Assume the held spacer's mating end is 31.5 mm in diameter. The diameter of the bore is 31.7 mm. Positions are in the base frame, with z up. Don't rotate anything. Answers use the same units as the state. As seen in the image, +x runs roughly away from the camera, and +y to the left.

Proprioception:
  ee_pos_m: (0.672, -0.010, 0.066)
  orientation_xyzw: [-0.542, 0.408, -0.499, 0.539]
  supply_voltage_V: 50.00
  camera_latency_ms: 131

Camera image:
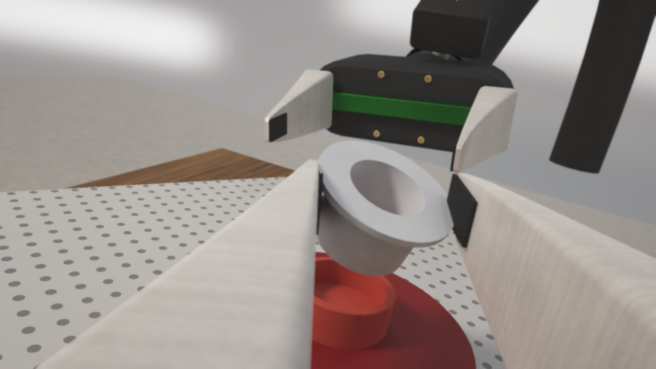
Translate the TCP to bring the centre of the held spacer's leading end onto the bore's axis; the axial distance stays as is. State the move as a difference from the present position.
(0.011, 0.001, 0.000)
